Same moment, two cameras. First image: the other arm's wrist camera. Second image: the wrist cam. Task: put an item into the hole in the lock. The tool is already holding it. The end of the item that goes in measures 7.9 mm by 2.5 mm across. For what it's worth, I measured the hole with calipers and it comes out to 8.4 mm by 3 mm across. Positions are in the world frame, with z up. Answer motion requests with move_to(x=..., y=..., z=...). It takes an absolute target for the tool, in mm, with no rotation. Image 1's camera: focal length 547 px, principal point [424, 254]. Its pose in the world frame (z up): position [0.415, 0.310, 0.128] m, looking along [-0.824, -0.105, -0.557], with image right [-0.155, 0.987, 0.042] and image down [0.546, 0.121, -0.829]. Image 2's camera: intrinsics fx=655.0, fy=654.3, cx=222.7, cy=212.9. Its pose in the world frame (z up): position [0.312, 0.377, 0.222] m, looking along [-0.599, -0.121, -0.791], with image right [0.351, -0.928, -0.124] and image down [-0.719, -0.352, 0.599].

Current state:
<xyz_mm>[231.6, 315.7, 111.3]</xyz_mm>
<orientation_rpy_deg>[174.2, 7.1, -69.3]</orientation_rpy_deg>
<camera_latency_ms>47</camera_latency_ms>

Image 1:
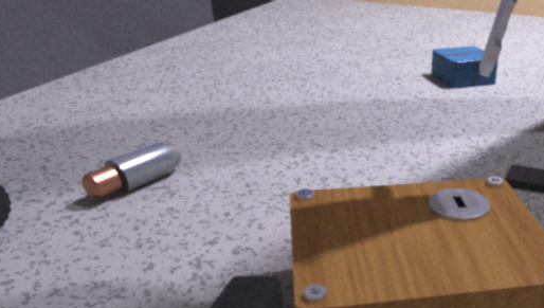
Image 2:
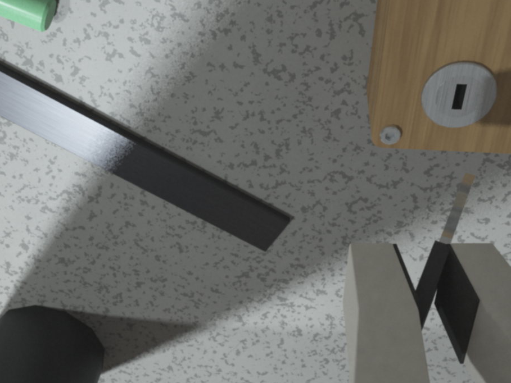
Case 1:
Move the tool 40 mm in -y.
move_to(x=231.6, y=275.7, z=111.3)

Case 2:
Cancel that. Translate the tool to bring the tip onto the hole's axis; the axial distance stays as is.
move_to(x=233.2, y=311.6, z=111.3)
